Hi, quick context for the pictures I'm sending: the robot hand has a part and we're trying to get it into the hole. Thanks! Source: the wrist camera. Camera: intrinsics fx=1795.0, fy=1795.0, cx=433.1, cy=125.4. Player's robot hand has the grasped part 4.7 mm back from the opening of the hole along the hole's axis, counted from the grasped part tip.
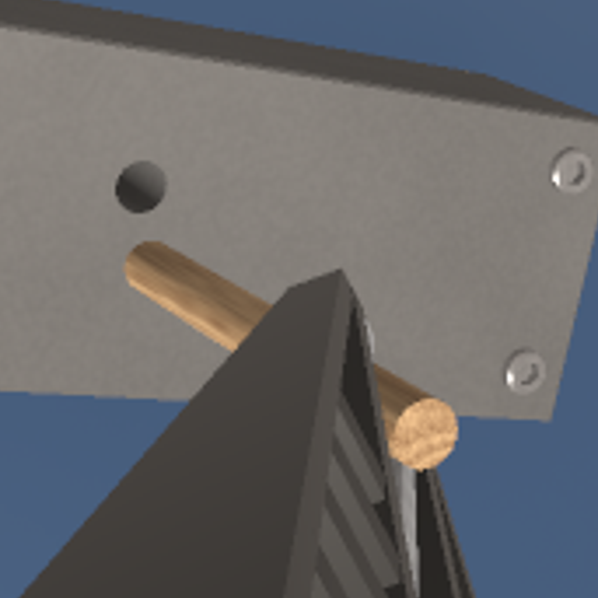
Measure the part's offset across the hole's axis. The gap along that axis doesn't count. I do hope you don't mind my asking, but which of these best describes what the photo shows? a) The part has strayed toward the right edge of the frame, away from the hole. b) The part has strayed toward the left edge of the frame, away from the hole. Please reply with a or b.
b
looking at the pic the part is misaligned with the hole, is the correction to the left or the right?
to the right
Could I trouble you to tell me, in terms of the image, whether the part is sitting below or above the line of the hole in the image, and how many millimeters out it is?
Below, 5.9 mm
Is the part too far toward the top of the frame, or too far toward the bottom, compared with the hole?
Too far toward the bottom
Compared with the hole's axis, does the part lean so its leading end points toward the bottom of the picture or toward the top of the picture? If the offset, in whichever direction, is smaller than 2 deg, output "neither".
down
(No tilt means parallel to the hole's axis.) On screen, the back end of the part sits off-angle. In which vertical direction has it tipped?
Up
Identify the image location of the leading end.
(149, 266)
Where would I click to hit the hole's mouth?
(141, 187)
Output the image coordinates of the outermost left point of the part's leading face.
(124, 270)
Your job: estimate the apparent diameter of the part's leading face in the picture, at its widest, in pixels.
53
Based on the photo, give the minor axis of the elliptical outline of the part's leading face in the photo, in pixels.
48
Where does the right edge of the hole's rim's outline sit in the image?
(166, 183)
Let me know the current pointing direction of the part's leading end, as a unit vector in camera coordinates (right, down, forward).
[-0.48, -0.14, 0.86]
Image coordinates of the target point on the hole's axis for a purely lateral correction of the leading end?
(159, 200)
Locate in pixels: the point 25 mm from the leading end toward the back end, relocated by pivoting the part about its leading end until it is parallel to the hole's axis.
(263, 357)
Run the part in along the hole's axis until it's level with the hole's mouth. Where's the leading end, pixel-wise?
(131, 251)
